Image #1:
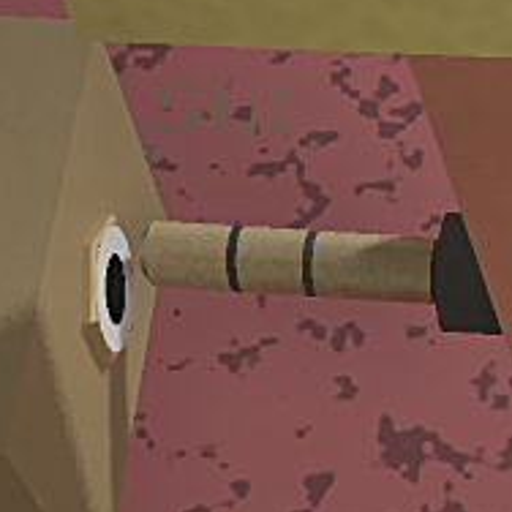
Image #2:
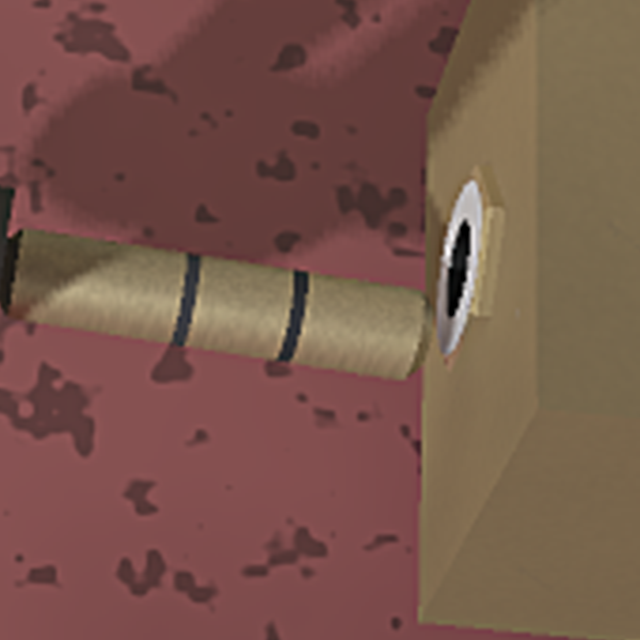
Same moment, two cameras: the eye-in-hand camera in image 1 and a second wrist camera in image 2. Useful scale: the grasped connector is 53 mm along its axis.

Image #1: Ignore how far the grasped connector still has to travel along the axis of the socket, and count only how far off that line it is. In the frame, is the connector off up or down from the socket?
up
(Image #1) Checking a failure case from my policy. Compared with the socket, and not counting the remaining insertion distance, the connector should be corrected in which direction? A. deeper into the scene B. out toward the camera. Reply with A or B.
B
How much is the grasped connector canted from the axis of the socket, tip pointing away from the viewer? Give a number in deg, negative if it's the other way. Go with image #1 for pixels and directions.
+3
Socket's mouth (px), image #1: (115, 289)
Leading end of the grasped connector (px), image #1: (146, 253)
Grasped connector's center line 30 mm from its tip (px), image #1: (445, 272)
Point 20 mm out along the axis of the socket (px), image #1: (319, 299)
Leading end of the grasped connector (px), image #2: (424, 337)
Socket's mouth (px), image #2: (458, 269)
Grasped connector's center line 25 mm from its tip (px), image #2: (72, 281)
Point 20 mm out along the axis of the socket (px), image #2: (174, 243)
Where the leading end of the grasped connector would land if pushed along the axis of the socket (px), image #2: (453, 340)
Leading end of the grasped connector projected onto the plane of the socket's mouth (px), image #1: (126, 252)
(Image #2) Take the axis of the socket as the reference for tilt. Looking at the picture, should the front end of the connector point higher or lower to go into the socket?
higher
